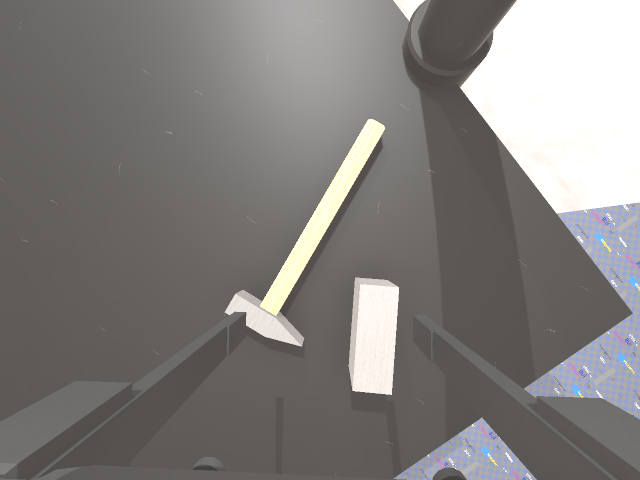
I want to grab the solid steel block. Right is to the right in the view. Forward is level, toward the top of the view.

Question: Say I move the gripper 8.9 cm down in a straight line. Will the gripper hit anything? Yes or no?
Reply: Yes
